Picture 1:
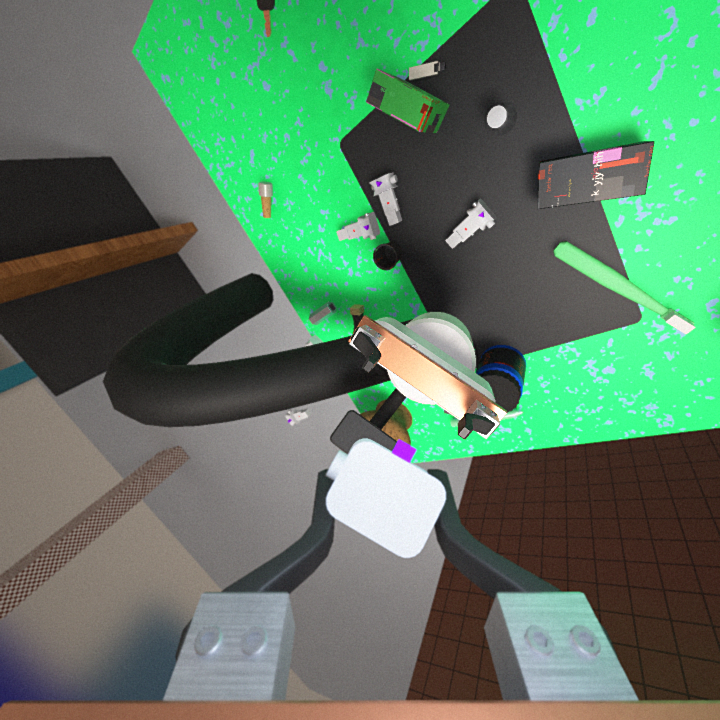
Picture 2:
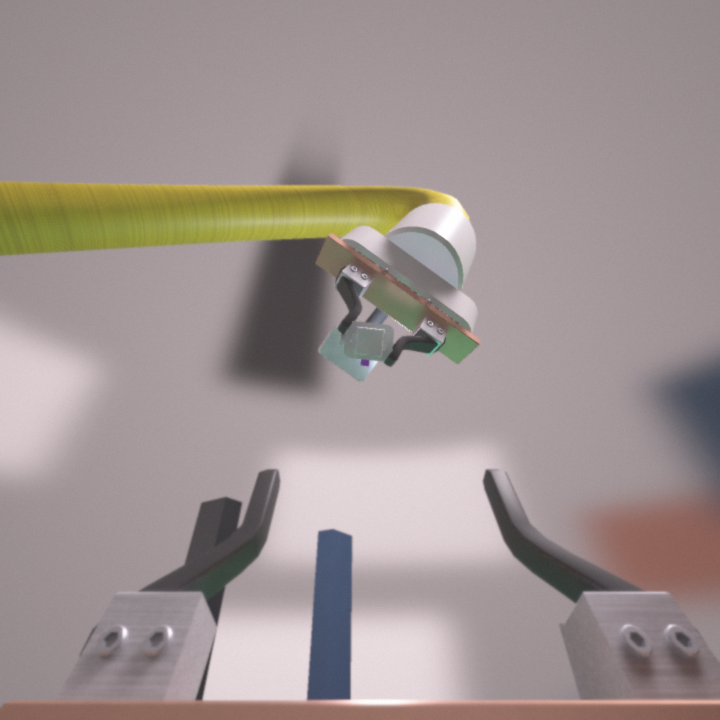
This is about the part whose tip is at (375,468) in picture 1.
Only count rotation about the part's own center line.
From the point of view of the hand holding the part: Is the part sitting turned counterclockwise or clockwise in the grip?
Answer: clockwise
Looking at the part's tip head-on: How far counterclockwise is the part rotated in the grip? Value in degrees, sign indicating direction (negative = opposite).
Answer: +29
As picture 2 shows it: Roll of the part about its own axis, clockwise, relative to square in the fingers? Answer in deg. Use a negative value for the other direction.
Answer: -29
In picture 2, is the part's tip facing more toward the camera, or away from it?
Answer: toward
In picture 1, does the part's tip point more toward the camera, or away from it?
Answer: away
